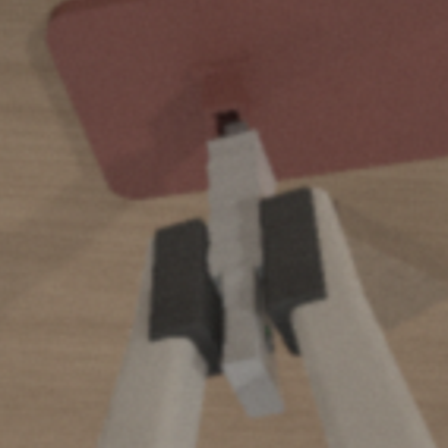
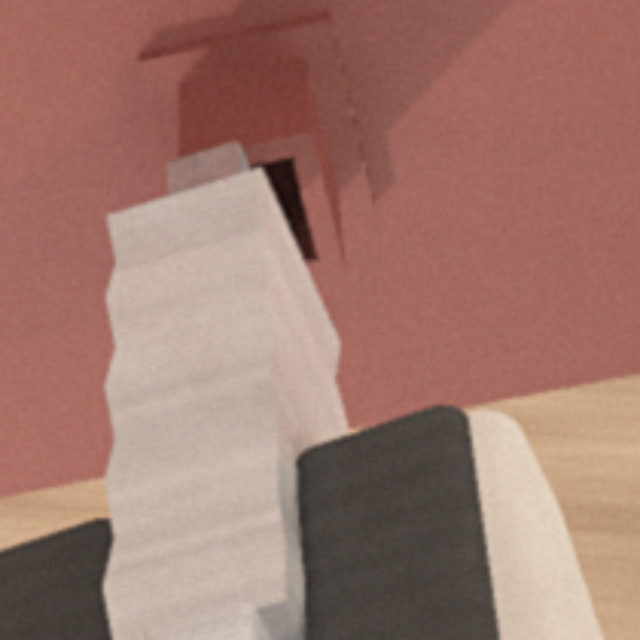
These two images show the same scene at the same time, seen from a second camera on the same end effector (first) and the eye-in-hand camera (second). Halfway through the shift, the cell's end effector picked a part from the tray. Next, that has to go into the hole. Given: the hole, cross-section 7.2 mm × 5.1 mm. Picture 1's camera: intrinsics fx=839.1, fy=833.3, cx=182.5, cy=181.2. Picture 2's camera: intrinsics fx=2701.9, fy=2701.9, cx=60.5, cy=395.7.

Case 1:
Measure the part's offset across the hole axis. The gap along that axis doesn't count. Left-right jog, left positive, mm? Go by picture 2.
-2 mm

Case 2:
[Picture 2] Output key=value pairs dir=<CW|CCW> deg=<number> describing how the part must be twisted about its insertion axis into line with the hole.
dir=CW deg=7

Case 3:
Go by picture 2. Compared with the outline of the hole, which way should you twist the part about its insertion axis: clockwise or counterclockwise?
Twist it clockwise.

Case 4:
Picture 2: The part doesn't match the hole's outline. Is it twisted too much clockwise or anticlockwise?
anticlockwise

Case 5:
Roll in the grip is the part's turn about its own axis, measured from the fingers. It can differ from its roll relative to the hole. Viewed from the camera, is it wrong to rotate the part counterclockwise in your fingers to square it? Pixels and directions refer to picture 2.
No

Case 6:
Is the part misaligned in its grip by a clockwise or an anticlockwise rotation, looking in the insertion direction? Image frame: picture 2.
Clockwise

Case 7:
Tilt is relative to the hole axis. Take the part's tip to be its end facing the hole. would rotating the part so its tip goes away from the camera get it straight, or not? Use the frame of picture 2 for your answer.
yes

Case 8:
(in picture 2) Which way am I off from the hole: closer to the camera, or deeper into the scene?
Closer to the camera.

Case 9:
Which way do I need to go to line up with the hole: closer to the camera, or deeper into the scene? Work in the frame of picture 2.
Deeper into the scene.

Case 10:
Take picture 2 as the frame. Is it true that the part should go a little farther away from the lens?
Yes
